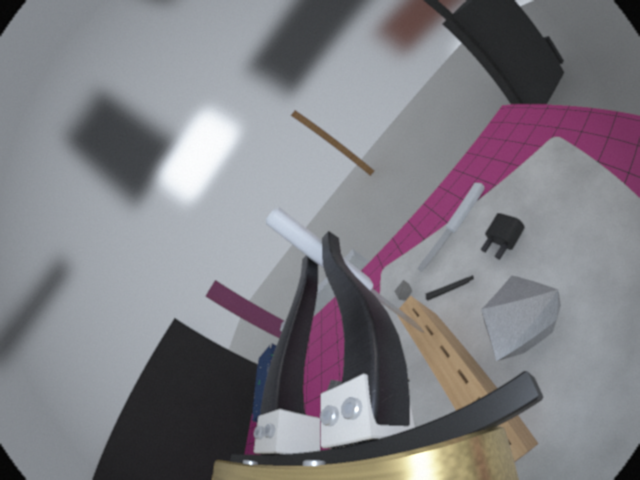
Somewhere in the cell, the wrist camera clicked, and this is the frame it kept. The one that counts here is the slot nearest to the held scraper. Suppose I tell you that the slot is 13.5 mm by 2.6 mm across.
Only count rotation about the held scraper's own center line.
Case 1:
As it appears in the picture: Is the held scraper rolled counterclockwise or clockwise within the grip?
Counterclockwise
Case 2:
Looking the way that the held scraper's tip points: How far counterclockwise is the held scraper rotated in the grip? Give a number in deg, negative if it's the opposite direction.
15.2
